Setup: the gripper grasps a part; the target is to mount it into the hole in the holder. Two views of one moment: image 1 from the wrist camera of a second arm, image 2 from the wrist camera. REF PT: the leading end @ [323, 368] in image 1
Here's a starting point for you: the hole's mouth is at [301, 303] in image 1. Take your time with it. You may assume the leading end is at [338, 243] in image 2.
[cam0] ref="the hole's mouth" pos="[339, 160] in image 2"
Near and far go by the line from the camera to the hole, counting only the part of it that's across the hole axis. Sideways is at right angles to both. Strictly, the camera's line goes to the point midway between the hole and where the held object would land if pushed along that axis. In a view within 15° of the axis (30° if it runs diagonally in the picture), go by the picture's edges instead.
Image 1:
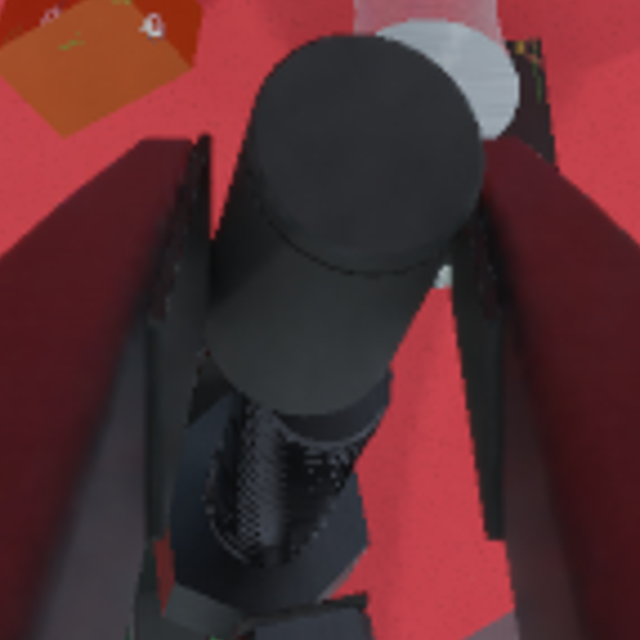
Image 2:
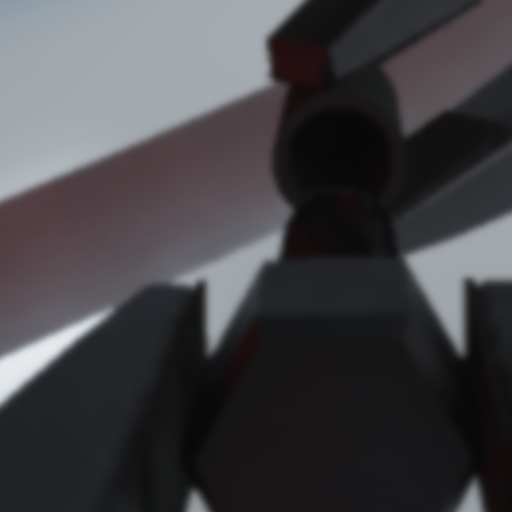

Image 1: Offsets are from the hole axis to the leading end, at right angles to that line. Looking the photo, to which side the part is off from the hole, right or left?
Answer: Right
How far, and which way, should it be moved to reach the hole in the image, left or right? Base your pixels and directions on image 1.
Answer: 5 mm left
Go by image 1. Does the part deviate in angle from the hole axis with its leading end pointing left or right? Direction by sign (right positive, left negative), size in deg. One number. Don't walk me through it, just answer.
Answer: 0
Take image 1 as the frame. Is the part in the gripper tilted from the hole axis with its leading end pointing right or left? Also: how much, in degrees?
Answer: 0°
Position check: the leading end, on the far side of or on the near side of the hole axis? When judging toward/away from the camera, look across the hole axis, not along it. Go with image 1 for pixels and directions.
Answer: Far side
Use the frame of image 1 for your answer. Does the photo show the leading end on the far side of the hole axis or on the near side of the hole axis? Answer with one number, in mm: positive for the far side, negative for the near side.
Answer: 3
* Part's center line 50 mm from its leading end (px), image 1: [253, 520]
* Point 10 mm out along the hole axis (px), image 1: [284, 344]
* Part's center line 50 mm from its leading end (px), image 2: [334, 425]
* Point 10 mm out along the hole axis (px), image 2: [339, 180]
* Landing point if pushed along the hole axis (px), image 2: [339, 200]
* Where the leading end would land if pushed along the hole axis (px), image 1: [358, 294]
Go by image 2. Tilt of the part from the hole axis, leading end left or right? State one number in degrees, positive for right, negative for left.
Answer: 0
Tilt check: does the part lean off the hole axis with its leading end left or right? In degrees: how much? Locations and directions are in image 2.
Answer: 0°
